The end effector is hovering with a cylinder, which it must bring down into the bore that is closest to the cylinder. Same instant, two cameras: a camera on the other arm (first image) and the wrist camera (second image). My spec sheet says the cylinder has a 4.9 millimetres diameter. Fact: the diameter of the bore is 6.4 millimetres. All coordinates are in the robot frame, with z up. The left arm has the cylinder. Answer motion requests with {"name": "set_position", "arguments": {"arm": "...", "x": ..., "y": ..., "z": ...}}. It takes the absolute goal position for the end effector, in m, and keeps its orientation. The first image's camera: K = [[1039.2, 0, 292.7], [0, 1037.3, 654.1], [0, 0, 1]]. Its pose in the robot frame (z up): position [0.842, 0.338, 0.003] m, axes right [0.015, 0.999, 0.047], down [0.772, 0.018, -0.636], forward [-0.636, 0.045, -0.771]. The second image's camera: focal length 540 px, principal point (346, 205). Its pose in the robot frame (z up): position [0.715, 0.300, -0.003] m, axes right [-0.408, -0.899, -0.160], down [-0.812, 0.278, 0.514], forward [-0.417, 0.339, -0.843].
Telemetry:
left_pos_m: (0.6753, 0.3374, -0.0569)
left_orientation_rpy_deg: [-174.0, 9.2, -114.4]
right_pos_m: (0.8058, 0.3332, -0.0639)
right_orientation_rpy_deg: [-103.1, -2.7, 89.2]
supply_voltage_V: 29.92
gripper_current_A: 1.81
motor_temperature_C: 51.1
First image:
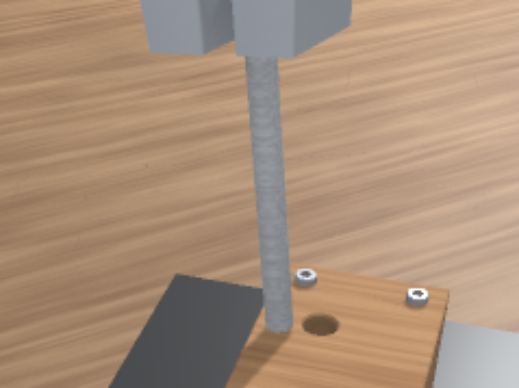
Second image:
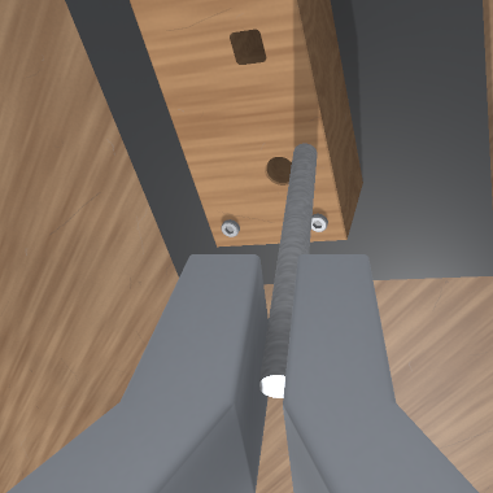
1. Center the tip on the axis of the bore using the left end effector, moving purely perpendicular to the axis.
{"name": "set_position", "arguments": {"arm": "left", "x": 0.6733, "y": 0.3447, "z": -0.0569}}
